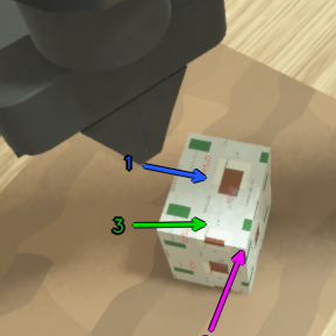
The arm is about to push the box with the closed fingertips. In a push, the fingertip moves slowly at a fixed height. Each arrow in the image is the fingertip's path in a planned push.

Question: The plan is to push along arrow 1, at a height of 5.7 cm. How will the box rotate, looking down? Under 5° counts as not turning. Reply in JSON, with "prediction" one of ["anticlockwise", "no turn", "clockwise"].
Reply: {"prediction": "clockwise"}
